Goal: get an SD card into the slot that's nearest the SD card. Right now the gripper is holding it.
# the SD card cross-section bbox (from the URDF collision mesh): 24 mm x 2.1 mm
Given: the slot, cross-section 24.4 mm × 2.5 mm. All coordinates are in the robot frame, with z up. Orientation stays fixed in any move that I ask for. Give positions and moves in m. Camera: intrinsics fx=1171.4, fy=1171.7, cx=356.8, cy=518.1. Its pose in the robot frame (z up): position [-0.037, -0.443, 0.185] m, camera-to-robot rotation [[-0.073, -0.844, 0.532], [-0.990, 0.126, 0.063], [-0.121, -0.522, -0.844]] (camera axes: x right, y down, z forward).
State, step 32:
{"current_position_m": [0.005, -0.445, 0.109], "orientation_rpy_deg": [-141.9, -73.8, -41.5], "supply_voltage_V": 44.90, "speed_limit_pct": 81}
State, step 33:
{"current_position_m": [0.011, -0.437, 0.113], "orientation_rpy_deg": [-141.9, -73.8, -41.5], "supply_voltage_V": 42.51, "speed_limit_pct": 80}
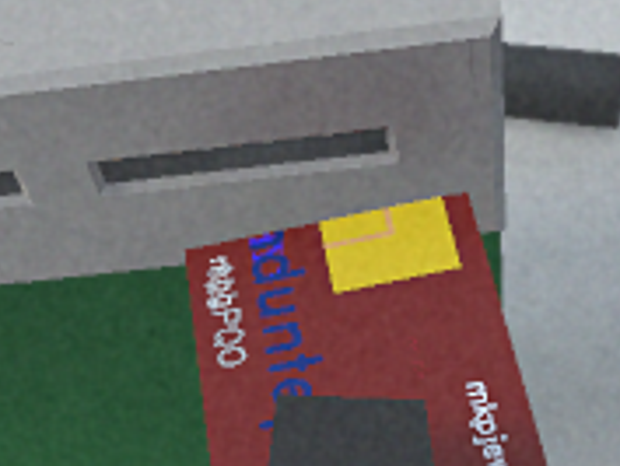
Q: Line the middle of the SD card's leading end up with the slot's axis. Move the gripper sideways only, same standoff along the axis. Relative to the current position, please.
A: [0.000, 0.006, 0.004]
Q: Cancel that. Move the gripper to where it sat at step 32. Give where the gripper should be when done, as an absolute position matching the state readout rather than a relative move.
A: [0.005, -0.445, 0.109]
